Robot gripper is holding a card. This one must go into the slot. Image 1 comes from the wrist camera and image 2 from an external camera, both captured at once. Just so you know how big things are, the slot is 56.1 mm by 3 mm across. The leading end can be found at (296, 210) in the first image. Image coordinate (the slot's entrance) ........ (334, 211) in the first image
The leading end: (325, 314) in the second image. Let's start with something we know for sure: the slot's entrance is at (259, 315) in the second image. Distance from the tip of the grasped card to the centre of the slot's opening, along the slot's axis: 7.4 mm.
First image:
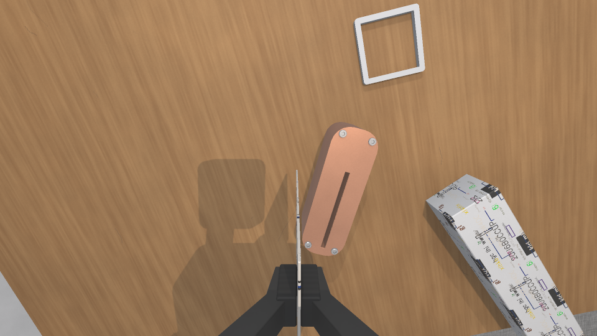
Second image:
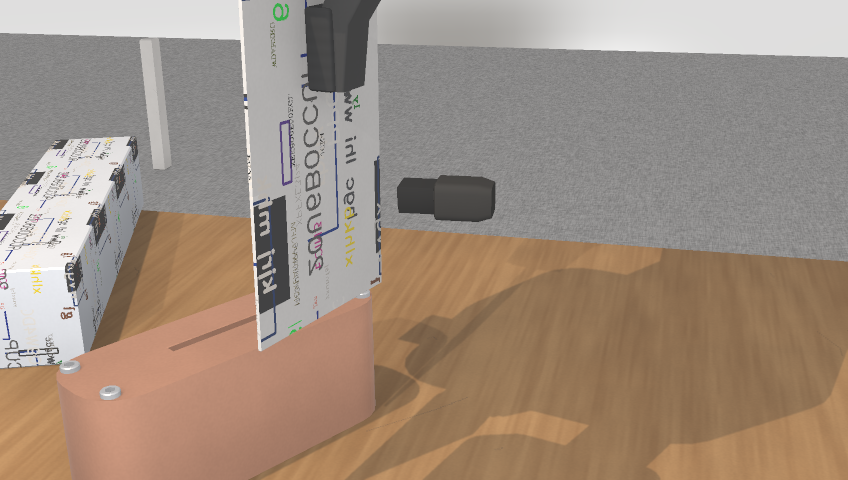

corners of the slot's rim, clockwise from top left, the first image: (345, 172), (349, 173), (324, 248), (320, 247)
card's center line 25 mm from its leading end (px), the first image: (297, 231)
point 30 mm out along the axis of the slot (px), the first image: (342, 234)
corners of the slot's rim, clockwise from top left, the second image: (167, 347), (333, 284), (339, 287), (173, 350)
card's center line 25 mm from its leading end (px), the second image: (322, 220)
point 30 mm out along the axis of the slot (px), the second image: (251, 211)
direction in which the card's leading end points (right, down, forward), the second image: [0.00, 0.95, 0.30]
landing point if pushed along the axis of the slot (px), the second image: (326, 340)
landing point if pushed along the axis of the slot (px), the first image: (297, 205)
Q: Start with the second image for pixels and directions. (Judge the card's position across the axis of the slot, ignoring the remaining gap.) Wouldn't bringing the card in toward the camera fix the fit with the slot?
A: No
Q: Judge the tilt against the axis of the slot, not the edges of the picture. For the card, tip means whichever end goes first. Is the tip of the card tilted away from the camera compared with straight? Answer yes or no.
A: no
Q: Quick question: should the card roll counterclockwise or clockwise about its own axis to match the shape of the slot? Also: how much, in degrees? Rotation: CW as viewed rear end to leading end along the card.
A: 15° clockwise
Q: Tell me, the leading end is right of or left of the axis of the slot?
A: right
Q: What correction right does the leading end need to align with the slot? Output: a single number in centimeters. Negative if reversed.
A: -1.73
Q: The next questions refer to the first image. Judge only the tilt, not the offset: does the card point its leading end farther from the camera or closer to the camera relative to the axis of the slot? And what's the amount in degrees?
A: 3° closer
